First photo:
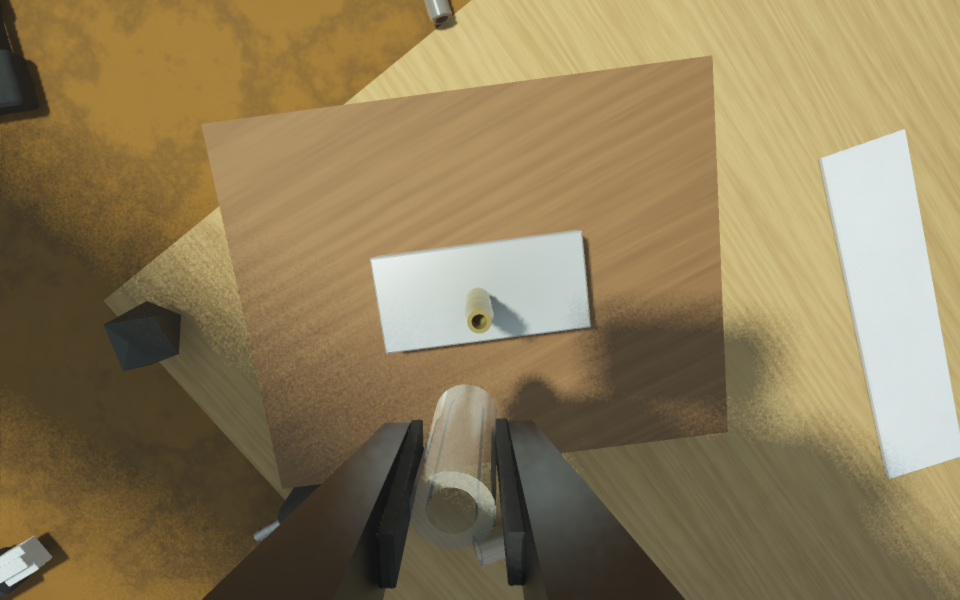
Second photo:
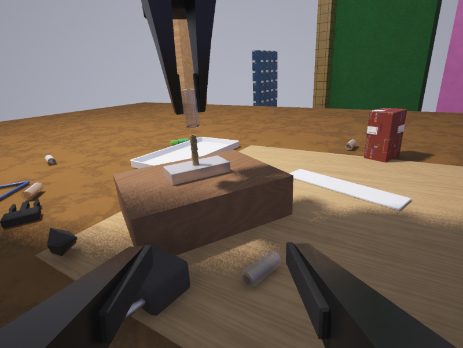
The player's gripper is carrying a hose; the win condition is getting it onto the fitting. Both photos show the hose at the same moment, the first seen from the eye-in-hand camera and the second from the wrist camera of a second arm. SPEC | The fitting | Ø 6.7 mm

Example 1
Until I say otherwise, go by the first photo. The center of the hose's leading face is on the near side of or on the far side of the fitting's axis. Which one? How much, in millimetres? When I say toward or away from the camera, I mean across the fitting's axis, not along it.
far side, 16 mm

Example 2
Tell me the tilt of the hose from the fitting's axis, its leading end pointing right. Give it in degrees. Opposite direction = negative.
3

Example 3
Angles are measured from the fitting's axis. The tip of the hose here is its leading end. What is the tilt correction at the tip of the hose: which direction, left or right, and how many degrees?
Left, 3°

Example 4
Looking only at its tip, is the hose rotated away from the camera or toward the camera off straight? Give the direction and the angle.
Toward the camera, 3°
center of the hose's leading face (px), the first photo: (466, 412)
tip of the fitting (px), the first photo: (479, 321)
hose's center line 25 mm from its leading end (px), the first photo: (454, 491)
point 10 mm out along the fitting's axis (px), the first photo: (480, 333)
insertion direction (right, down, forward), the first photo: [-0.01, -0.17, 0.99]
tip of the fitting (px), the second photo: (192, 135)
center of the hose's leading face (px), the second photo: (192, 126)
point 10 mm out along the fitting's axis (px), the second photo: (191, 124)
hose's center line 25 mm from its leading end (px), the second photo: (188, 95)
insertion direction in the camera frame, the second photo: [0.05, 0.94, 0.35]
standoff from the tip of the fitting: 11 mm
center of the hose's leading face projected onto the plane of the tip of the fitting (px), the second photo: (194, 139)
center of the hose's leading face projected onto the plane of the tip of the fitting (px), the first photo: (467, 391)
